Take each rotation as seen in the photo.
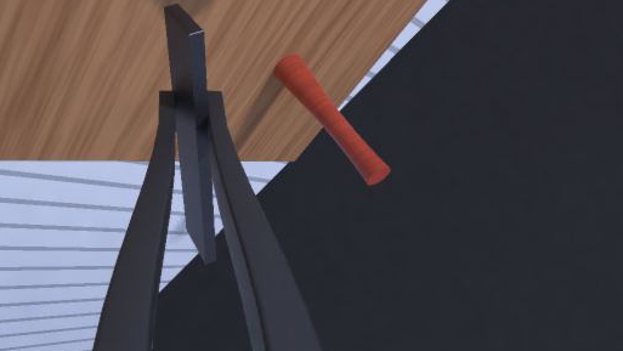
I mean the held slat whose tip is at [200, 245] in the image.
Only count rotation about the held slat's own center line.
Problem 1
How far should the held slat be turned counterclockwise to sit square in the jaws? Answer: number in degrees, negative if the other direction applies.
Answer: -23

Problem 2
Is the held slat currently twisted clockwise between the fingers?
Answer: no
